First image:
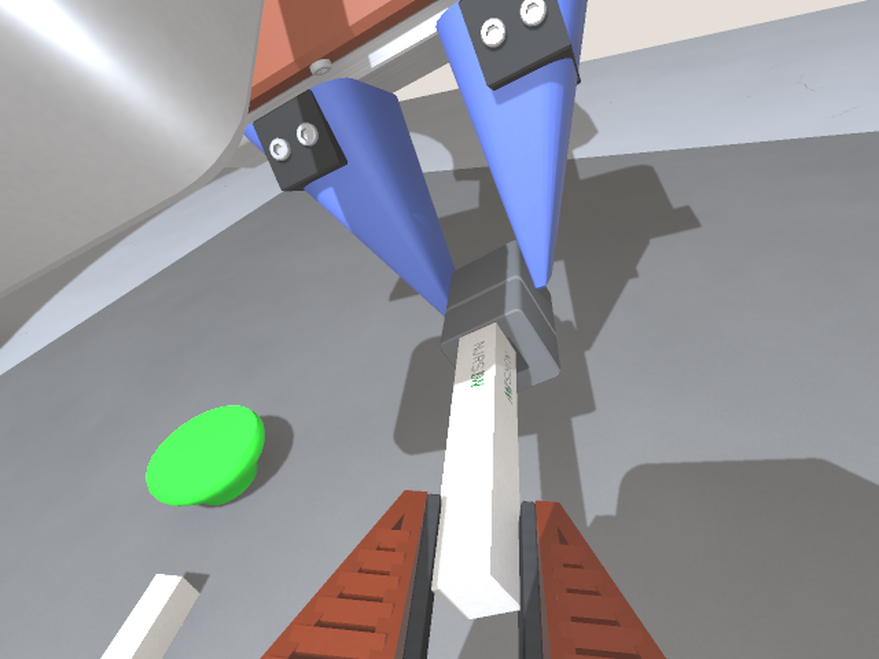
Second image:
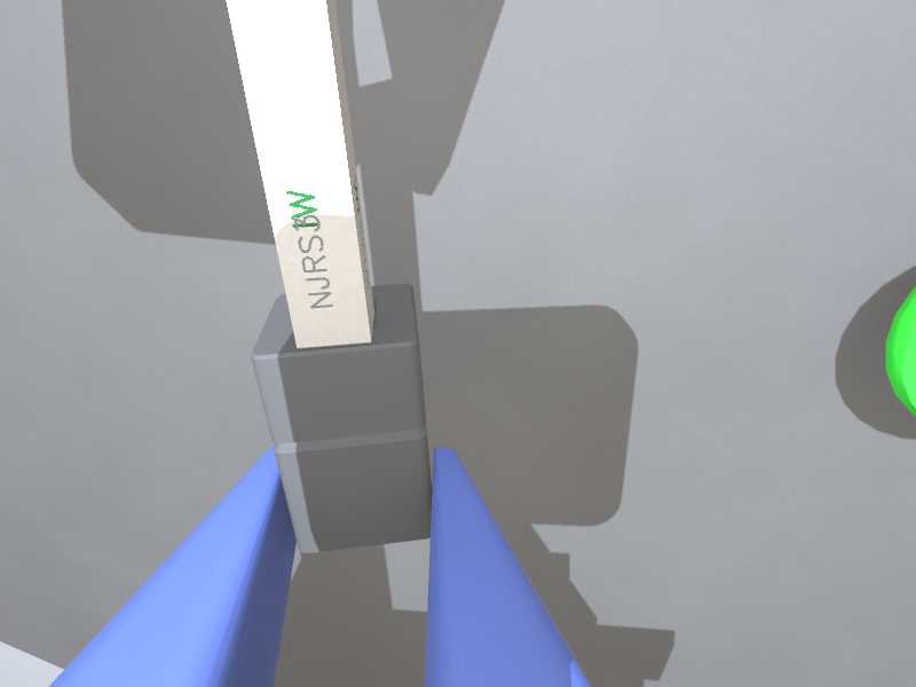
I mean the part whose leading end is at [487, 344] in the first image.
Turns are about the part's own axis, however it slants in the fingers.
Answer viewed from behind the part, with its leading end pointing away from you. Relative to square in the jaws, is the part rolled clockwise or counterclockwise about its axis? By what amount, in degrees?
counterclockwise, 31°

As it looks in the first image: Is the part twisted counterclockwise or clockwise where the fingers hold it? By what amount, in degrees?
counterclockwise, 31°
